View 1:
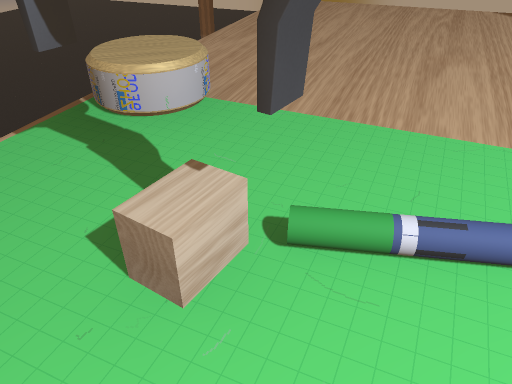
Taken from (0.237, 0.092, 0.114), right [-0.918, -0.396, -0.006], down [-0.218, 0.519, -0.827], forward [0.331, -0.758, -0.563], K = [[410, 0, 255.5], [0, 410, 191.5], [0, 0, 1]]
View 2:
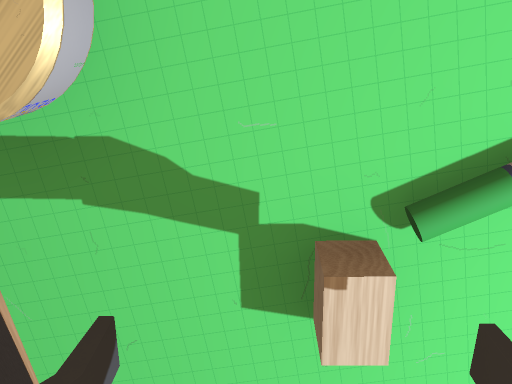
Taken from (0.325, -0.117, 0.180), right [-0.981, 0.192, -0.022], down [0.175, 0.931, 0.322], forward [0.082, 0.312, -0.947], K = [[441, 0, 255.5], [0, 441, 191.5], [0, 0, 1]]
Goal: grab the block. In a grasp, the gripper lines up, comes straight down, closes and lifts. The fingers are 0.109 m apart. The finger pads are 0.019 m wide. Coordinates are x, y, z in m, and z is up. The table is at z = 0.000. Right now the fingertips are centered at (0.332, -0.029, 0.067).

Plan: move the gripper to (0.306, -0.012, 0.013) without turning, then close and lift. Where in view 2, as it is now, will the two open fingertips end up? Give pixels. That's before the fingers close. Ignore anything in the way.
(226, 284) and (482, 289)

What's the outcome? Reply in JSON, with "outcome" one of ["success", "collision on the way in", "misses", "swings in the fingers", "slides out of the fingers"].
{"outcome": "success"}

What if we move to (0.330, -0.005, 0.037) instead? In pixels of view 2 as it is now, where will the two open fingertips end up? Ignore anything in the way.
(164, 341) and (447, 347)

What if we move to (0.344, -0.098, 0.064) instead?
(2, 127) and (414, 132)

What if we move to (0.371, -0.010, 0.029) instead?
(70, 333) and (336, 339)

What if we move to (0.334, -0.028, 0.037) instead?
(139, 292) and (433, 297)

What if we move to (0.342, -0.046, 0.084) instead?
(42, 336) and (462, 344)

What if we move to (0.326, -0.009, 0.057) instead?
(161, 368) and (482, 375)

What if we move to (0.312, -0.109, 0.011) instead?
(154, 56) and (454, 59)
